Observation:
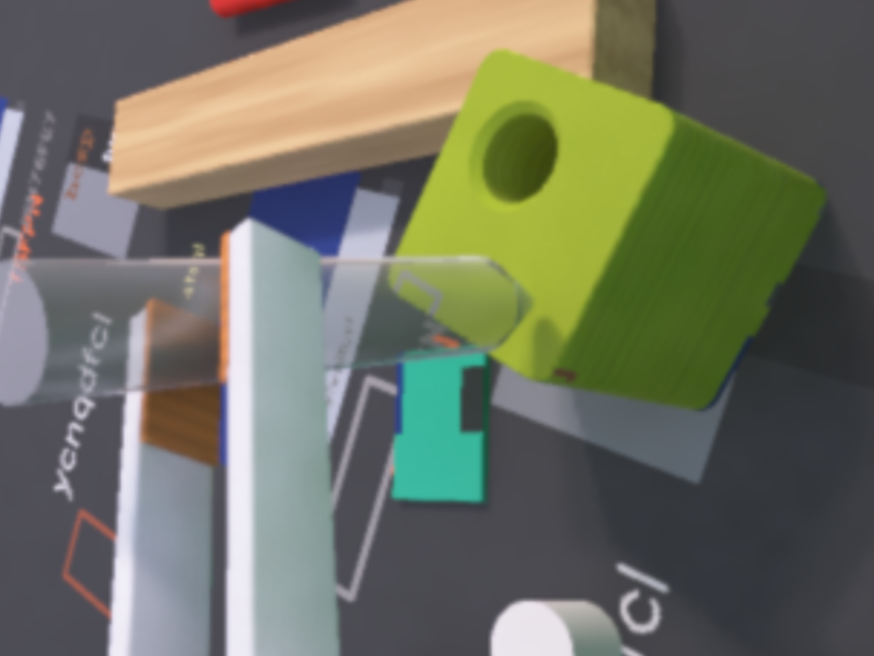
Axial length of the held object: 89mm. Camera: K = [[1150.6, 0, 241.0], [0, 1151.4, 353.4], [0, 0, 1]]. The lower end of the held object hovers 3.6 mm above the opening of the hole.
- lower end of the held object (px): [523, 302]
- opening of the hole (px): [512, 156]
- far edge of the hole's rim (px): [479, 147]
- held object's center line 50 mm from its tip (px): [289, 316]
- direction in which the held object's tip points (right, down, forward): [0.72, -0.06, 0.69]
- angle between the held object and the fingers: 64°
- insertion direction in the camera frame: [0.77, 0.13, 0.63]
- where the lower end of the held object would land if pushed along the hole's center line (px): [538, 306]
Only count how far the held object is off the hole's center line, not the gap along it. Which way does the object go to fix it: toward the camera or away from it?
Away from the camera, 14 mm.
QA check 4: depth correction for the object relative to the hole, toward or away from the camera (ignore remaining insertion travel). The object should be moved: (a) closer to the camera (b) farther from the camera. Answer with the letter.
b
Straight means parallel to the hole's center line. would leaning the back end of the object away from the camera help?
yes
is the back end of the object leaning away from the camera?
no
